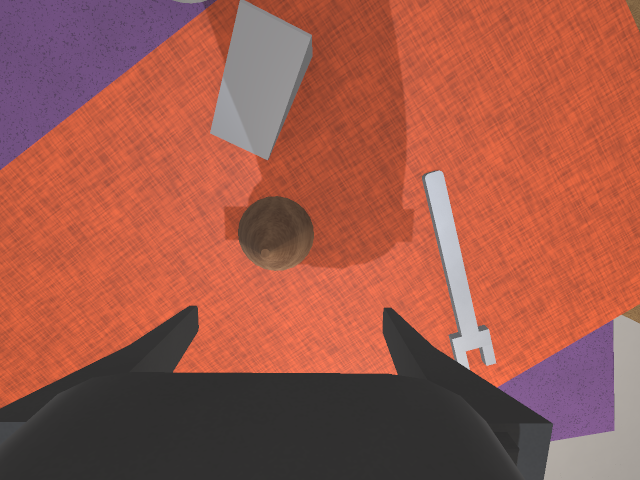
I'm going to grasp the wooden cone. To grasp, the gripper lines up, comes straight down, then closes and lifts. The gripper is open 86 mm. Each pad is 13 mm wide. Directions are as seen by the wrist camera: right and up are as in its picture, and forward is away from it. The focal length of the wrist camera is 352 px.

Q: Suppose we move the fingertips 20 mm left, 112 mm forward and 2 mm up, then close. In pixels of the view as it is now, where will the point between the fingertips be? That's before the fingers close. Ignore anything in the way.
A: (276, 283)

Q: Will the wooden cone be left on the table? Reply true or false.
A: true

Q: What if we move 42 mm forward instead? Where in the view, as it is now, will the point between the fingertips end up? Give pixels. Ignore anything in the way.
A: (296, 302)

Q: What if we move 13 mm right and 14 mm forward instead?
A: (319, 312)

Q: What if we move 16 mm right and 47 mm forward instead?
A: (324, 300)

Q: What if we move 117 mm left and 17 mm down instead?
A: (39, 355)
